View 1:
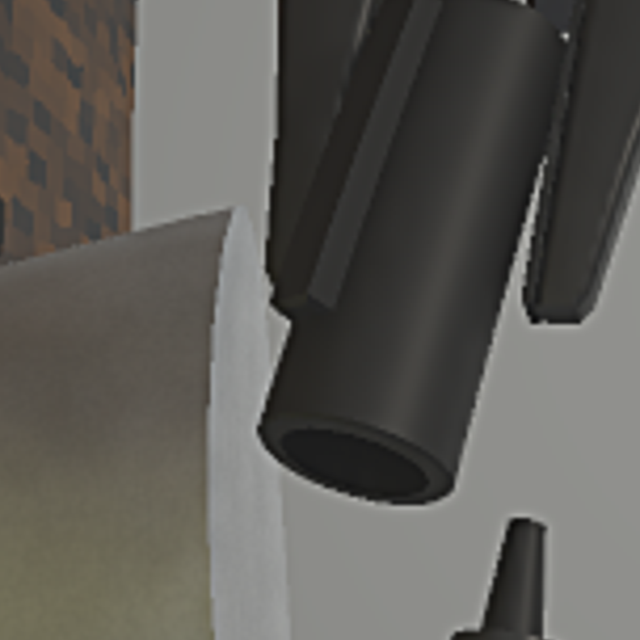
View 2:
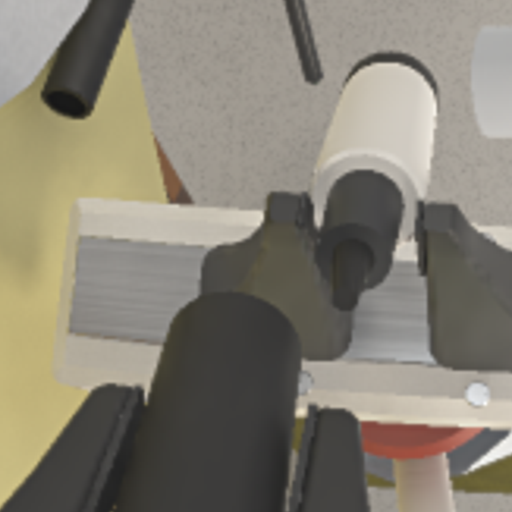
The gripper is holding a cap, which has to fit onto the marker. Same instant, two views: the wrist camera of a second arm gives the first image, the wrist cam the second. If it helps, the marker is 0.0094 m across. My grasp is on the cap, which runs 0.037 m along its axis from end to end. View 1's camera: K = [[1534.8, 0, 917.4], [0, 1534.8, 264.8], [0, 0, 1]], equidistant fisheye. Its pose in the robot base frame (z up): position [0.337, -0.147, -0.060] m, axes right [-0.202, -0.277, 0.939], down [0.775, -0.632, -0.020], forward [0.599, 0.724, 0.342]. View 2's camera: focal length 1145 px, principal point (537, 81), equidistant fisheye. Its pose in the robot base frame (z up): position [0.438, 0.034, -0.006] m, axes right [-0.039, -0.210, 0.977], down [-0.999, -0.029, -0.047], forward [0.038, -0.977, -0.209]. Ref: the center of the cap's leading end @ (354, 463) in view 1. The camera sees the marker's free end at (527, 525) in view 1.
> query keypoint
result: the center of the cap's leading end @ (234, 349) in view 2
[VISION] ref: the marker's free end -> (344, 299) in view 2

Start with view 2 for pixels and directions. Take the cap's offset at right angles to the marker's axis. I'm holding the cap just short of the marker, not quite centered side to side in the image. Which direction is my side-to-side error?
Leftward.

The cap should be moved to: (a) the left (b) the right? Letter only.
b

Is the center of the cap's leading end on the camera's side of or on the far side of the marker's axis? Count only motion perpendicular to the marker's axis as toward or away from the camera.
far side

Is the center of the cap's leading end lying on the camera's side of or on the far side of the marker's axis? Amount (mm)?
far side, 9.4 mm

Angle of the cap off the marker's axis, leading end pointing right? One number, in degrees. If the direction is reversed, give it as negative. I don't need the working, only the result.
-4
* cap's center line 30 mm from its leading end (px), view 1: (461, 115)
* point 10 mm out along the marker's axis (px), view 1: (546, 401)
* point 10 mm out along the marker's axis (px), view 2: (333, 351)
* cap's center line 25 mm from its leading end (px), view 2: (203, 501)
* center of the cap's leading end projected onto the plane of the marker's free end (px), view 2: (235, 346)
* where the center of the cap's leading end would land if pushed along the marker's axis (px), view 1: (352, 472)

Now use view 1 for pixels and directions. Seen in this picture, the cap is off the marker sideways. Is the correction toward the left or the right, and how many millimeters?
Toward the right, 12.9 mm

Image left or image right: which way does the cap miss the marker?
Image left

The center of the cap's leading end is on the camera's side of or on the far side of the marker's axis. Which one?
camera's side

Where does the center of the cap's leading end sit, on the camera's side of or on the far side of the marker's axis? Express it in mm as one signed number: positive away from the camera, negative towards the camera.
-3.7
